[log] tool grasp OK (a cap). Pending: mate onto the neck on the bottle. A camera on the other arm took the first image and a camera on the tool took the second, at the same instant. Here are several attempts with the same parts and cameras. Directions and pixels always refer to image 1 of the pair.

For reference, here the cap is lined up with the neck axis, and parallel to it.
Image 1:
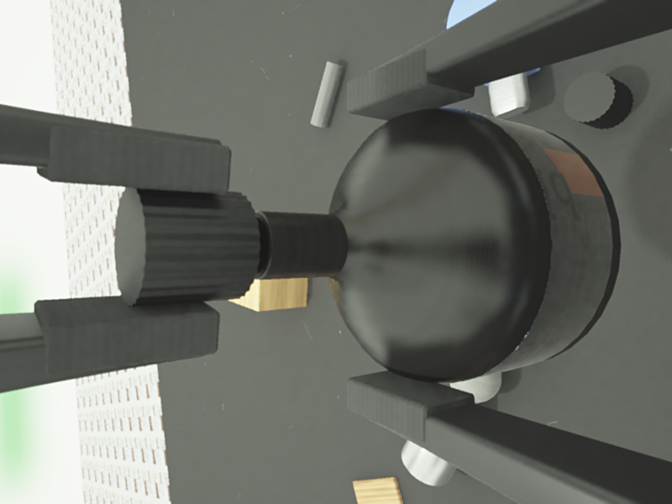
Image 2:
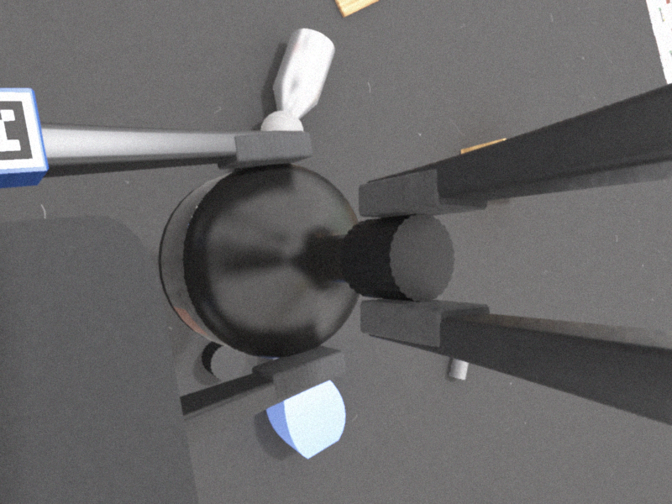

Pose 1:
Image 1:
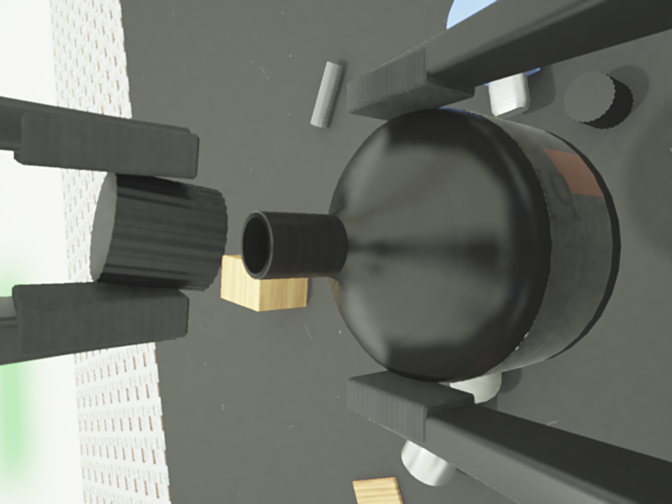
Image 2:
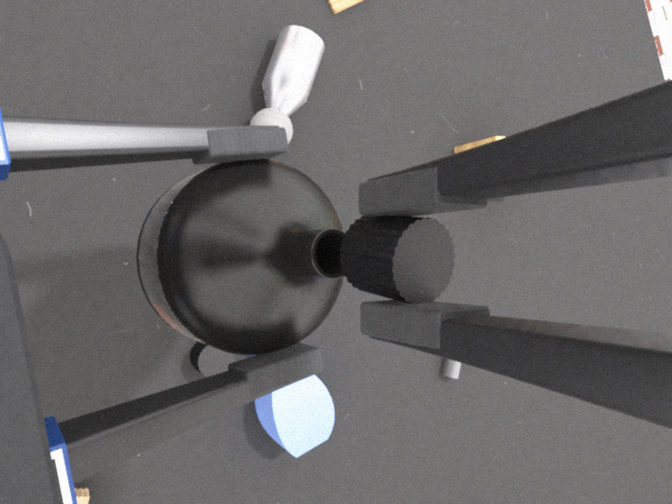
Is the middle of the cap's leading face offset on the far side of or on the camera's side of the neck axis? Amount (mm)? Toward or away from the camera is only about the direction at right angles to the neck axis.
6.6 mm to the far side
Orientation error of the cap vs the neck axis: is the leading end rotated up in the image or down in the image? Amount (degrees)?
8 degrees down
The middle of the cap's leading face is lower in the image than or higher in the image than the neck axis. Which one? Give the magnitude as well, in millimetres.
1.0 mm higher
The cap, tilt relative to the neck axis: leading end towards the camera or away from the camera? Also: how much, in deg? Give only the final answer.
2 degrees towards
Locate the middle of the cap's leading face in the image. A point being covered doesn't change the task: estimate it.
(206, 240)
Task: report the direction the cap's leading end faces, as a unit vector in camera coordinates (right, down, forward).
[0.81, 0.13, 0.56]
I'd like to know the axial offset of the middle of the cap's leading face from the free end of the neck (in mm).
6.4

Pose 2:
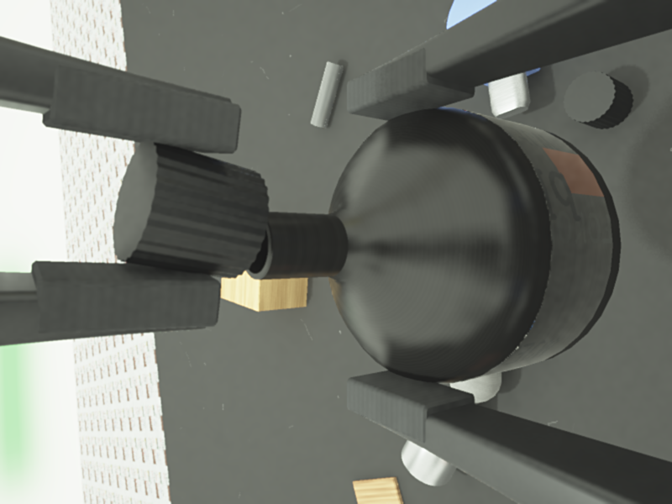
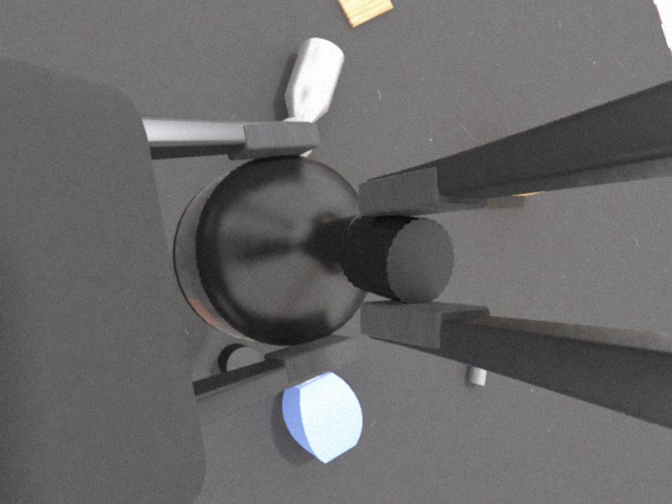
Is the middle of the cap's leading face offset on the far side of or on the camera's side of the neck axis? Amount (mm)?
2.7 mm to the camera's side
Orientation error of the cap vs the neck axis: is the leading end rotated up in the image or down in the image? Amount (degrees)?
11 degrees down
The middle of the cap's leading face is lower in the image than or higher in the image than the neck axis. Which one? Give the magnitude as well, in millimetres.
3.7 mm higher
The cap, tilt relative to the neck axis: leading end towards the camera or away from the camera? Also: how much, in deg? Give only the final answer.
2 degrees away
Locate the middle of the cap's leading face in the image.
(239, 224)
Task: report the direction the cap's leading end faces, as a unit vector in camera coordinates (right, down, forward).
[0.77, 0.18, 0.61]
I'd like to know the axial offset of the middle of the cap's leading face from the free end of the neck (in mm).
4.3

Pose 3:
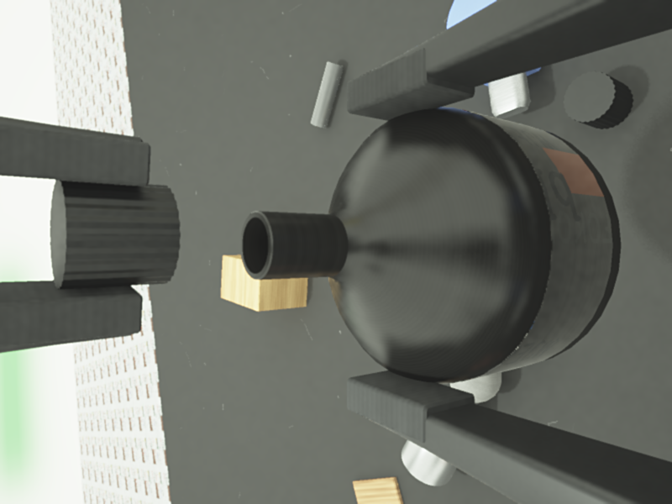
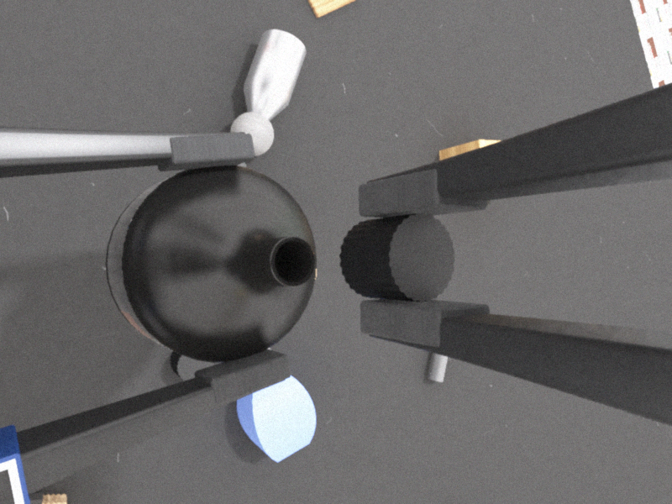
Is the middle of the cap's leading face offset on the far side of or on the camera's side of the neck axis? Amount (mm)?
14.9 mm to the far side
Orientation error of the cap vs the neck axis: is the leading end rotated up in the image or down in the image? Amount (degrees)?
0 degrees
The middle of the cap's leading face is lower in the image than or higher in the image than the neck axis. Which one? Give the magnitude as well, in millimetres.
1.9 mm higher
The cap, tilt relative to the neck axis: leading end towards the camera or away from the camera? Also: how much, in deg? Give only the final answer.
0 degrees
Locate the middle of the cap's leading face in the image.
(163, 234)
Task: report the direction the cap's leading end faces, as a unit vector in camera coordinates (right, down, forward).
[0.80, -0.01, 0.59]
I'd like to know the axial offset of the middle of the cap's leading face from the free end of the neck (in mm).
11.6

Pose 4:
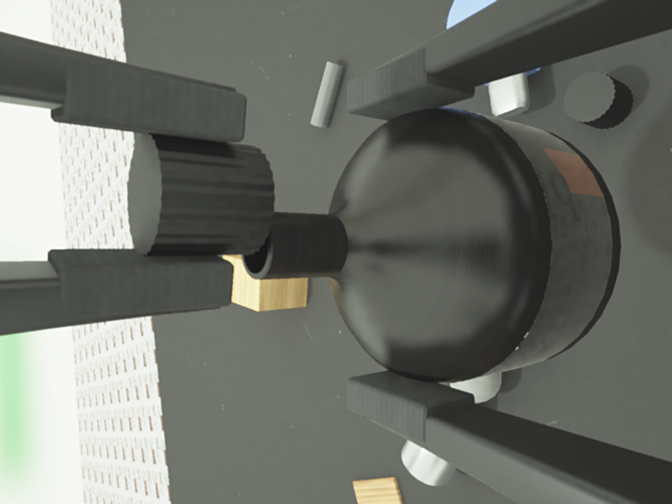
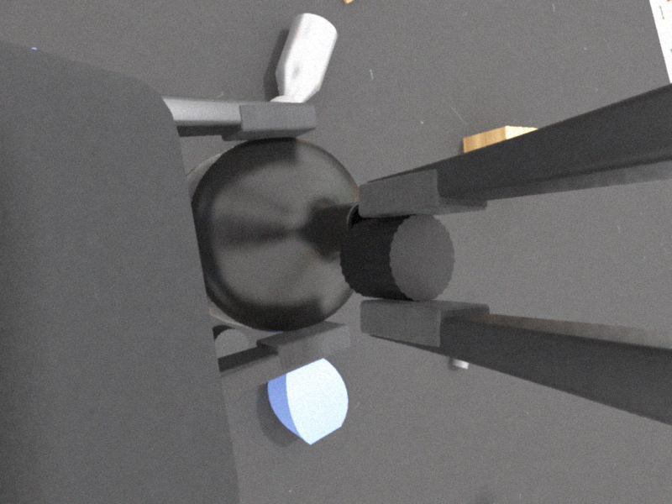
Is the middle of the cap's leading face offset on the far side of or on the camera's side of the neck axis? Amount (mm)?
1.7 mm to the camera's side
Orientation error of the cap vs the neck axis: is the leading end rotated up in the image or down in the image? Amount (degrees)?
0 degrees
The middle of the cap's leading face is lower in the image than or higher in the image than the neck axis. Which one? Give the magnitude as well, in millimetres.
7.9 mm higher
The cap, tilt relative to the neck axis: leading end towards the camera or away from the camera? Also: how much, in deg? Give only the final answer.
0 degrees
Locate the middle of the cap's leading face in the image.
(248, 200)
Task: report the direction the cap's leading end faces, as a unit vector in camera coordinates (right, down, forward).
[0.81, 0.00, 0.59]
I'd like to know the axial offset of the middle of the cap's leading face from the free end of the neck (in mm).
2.3
